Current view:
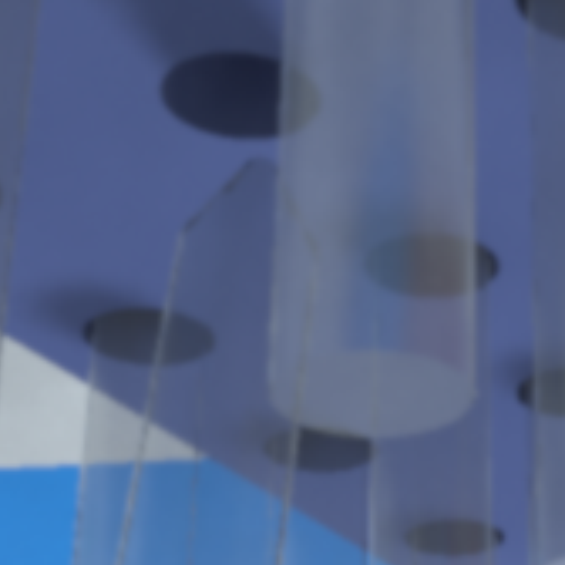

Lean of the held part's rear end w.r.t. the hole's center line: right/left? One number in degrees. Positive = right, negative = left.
-4
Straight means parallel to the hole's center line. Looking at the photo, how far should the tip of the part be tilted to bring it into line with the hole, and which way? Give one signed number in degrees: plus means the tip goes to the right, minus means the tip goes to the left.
-4°
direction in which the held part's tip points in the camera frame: [-0.06, -0.75, 0.66]
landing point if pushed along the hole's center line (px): (265, 104)
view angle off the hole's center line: 56 degrees
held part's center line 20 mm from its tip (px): (234, 344)
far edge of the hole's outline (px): (239, 139)
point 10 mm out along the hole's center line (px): (235, 197)
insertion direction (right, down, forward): [-0.07, -0.90, 0.43]
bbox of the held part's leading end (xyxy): [244, 157, 278, 181]
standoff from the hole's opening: 6.6 mm
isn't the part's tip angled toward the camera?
no
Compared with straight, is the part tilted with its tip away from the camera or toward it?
It's tilted with its tip away from the camera.
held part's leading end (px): (261, 169)
